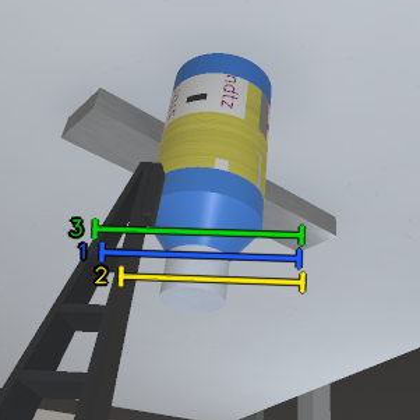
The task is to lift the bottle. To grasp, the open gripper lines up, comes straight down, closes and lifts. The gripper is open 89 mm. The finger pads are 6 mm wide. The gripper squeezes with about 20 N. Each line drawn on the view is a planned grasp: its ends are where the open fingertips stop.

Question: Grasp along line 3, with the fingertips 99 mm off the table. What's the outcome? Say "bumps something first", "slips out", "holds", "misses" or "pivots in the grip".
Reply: slips out
